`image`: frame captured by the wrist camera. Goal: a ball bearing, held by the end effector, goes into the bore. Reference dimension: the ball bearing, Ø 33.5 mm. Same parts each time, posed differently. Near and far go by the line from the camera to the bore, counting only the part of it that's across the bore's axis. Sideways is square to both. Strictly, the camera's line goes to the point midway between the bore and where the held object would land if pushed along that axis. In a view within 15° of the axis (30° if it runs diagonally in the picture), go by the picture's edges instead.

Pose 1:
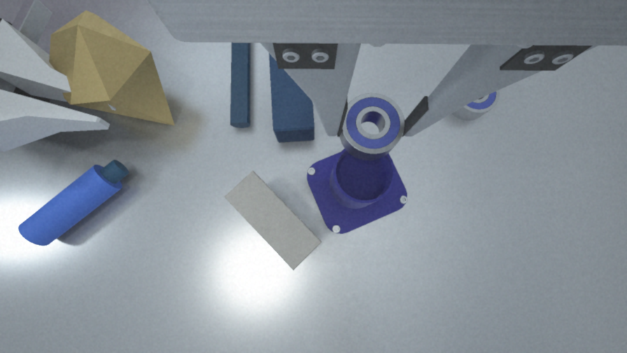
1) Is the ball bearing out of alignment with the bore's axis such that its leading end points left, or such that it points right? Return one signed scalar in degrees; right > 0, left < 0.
1

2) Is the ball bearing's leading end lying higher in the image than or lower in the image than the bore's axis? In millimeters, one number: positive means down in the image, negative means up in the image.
-21.8

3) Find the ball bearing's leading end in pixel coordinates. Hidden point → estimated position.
(368, 132)

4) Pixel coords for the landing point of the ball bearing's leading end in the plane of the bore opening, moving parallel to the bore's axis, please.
(365, 136)

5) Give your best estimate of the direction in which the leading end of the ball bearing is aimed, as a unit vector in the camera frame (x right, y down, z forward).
[0.00, 0.16, 0.99]

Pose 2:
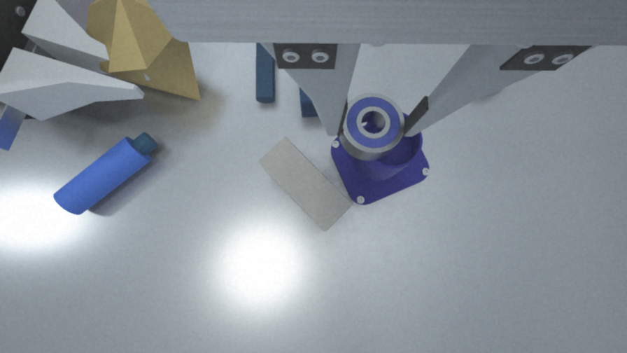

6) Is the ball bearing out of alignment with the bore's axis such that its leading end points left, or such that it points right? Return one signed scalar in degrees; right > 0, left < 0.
-1

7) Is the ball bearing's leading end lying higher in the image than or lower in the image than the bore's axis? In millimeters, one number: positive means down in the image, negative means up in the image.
-0.5

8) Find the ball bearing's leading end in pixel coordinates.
(367, 132)

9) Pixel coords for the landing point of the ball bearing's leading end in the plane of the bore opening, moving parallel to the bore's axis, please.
(364, 137)

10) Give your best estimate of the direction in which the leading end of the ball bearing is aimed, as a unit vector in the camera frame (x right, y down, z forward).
[-0.03, 0.19, 0.98]

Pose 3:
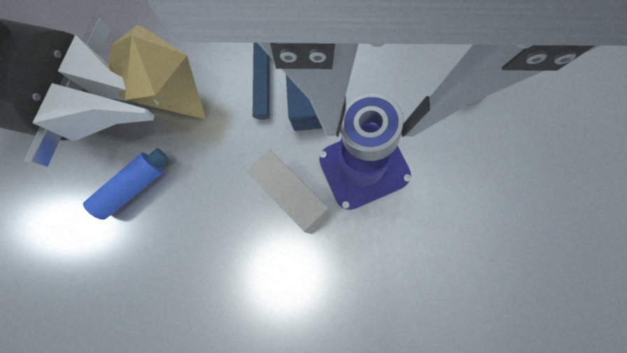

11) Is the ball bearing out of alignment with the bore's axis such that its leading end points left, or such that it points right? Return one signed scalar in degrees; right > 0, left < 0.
6

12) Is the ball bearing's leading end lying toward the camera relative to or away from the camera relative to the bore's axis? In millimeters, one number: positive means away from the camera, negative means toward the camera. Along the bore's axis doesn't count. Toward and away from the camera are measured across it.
-0.1

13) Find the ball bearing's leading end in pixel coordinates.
(370, 133)

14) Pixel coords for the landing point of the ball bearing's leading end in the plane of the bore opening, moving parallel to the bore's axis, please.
(366, 148)

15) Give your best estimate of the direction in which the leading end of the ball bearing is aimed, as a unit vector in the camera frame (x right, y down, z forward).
[0.17, 0.23, 0.96]

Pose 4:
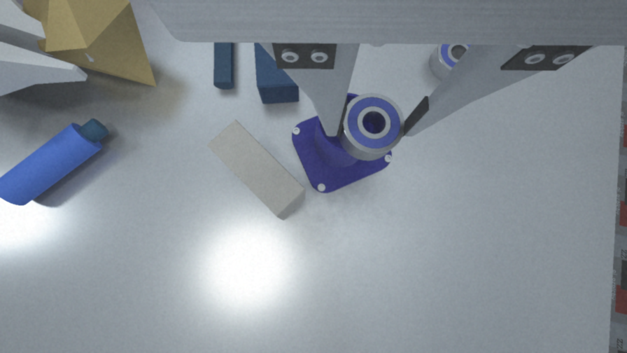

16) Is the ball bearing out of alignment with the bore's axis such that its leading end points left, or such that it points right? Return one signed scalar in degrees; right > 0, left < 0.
-2

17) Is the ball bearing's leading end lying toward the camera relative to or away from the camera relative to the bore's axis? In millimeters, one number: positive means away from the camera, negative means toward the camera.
-2.2

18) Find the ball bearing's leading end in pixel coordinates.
(366, 132)

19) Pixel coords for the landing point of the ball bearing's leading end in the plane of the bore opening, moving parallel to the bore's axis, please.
(365, 134)

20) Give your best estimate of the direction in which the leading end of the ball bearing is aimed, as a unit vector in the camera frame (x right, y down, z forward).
[-0.09, 0.17, 0.98]

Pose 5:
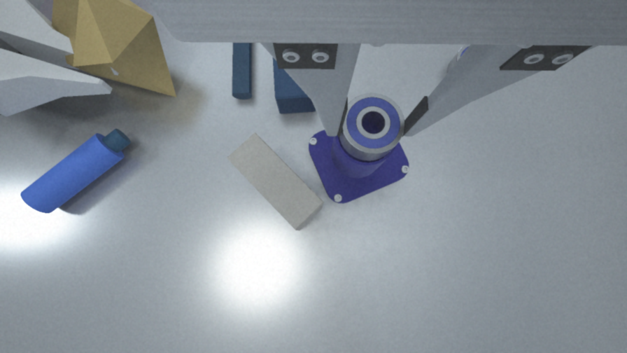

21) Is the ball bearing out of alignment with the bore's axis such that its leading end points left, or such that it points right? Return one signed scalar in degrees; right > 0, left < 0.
0

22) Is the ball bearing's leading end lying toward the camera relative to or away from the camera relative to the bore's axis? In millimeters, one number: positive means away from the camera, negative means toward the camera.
0.0

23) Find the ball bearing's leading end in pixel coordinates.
(367, 132)

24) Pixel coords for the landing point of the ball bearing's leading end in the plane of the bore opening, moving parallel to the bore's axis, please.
(366, 134)

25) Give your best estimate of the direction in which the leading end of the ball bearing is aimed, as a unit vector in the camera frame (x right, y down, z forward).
[-0.01, 0.17, 0.99]

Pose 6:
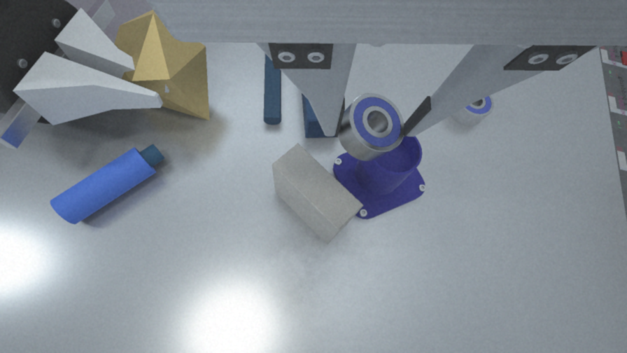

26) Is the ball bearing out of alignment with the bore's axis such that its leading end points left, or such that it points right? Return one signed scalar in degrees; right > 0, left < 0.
-15

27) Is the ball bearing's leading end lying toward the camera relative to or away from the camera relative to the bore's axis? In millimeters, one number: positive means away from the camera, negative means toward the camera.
-17.8

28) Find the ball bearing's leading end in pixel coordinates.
(363, 133)

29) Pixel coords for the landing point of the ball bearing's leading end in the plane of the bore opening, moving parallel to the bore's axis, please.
(354, 152)

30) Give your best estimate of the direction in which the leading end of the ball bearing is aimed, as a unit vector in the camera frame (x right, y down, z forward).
[-0.33, 0.24, 0.91]

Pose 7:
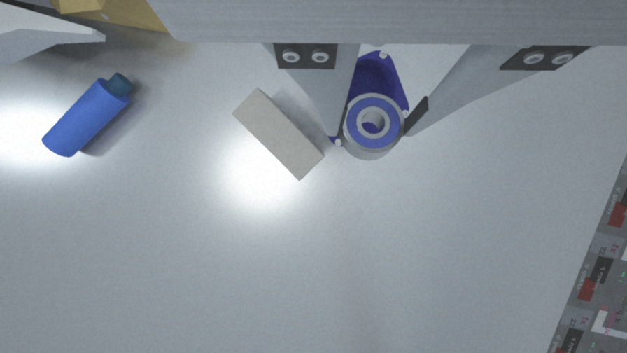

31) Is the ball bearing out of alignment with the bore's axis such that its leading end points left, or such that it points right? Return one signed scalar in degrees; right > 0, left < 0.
-1

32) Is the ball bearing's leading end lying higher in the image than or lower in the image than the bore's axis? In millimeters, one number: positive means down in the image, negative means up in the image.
26.1

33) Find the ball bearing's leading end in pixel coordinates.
(367, 132)

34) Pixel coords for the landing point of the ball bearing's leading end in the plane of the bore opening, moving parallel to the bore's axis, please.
(365, 132)

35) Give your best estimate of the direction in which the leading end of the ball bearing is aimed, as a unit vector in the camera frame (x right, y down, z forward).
[-0.01, 0.17, 0.99]

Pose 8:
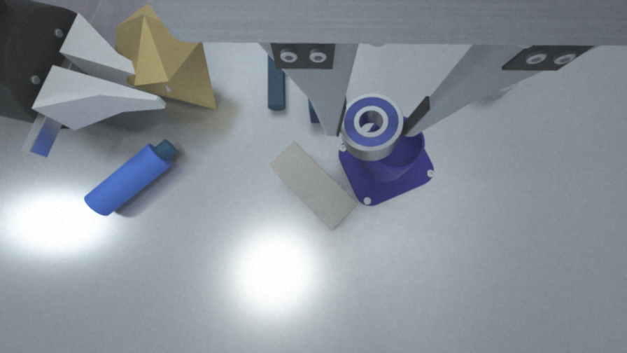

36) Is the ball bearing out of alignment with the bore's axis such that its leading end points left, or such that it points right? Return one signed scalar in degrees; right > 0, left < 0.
8

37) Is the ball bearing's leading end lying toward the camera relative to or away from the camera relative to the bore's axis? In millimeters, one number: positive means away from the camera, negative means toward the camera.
-10.8

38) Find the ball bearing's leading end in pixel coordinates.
(370, 133)

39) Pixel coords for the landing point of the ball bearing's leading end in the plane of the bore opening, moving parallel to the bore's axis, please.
(366, 144)

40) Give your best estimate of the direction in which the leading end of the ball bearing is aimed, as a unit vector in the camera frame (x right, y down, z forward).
[0.16, 0.25, 0.96]
